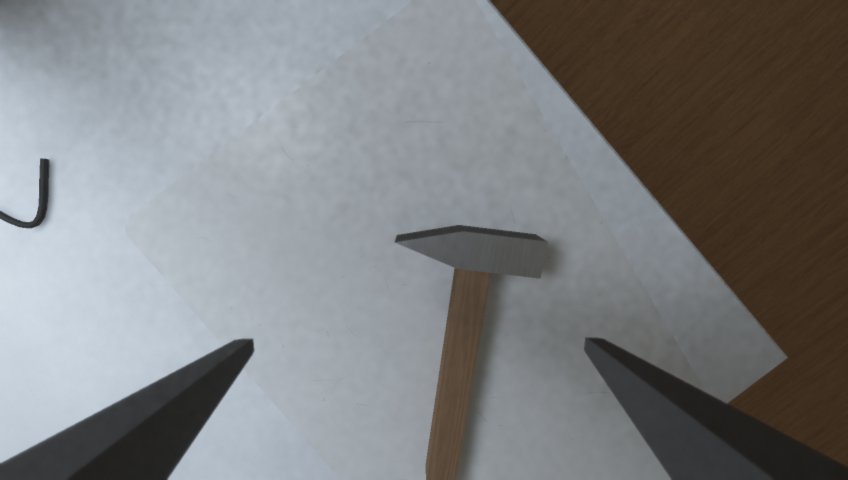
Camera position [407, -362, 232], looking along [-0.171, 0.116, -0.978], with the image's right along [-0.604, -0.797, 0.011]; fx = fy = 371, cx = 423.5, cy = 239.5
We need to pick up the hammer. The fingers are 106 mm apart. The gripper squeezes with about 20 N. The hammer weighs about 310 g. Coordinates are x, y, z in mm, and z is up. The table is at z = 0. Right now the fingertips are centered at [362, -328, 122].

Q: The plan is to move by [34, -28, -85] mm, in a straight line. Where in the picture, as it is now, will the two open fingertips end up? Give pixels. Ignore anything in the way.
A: [320, 186] and [524, 187]

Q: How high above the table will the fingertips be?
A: 37 mm

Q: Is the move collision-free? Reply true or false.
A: true
